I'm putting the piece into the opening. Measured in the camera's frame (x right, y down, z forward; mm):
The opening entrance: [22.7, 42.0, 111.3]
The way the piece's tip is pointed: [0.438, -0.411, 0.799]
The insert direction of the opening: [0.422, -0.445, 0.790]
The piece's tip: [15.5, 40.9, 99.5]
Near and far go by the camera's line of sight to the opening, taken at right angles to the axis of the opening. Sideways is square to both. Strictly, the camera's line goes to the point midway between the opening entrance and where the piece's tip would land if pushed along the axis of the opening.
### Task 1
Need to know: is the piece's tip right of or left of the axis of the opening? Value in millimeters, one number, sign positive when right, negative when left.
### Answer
-3.4
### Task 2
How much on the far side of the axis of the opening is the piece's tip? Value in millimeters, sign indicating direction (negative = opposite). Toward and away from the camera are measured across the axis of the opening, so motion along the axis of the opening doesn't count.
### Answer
-6.3
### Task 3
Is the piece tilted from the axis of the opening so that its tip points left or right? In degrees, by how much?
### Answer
right, 1 degree
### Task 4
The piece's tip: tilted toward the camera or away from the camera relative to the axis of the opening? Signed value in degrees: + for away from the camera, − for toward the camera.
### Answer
+2
